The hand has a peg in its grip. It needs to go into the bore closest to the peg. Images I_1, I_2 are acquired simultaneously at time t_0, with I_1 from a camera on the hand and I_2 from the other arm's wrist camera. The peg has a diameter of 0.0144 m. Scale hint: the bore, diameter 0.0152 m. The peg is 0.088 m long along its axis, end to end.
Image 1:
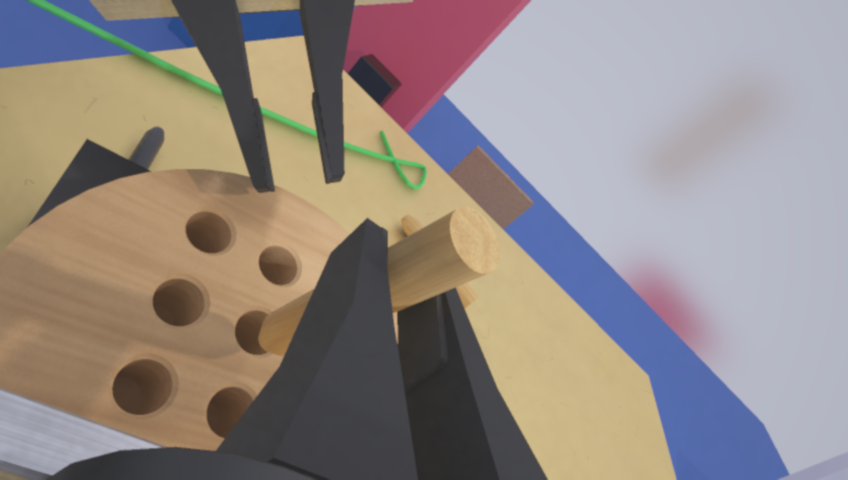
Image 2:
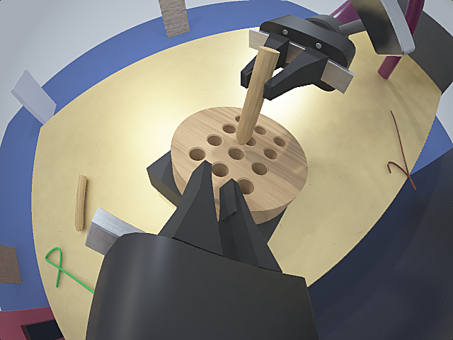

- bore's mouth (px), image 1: [258, 331]
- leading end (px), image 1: [270, 339]
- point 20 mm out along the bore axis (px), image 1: [288, 315]
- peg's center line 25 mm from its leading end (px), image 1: [311, 319]
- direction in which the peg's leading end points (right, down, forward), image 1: [-0.67, 0.35, 0.66]
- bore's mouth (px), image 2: [236, 153]
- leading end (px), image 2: [241, 142]
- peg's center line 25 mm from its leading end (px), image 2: [248, 121]
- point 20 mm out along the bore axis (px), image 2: [241, 137]
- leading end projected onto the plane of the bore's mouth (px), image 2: [239, 150]
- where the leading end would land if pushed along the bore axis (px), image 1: [255, 346]
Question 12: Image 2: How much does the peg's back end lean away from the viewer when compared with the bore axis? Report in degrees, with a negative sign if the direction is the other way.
0
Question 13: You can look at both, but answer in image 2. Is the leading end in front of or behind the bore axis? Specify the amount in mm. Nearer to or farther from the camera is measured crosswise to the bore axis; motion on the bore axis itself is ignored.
5.0 mm behind
